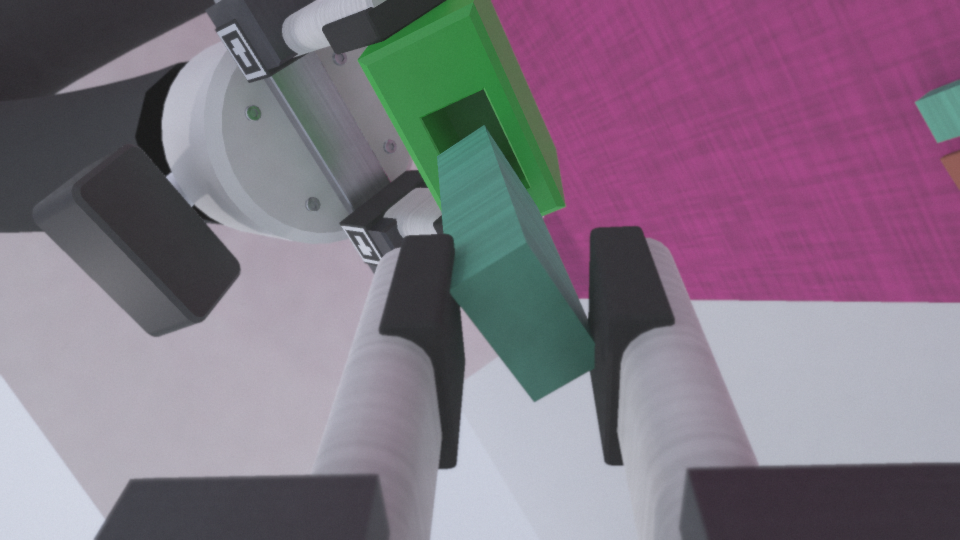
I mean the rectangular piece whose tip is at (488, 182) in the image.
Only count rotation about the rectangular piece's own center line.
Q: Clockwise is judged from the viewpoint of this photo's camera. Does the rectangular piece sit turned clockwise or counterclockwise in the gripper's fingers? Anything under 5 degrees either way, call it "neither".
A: counterclockwise

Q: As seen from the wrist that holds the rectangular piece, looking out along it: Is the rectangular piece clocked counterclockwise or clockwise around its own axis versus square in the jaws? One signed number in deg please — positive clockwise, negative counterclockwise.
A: -29

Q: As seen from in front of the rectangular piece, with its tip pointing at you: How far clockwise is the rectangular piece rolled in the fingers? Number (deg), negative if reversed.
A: 29

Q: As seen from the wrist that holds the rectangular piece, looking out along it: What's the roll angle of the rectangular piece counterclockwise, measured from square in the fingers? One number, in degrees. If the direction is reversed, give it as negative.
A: 29
